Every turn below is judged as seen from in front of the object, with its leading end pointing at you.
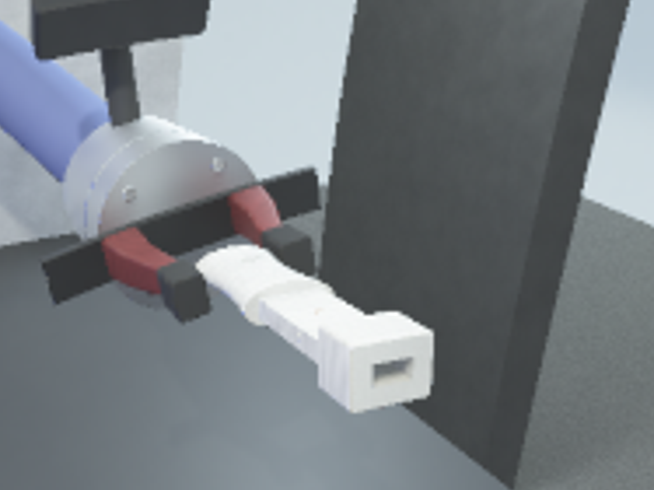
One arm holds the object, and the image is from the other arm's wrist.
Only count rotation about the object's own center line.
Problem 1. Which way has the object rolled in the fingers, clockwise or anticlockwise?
clockwise
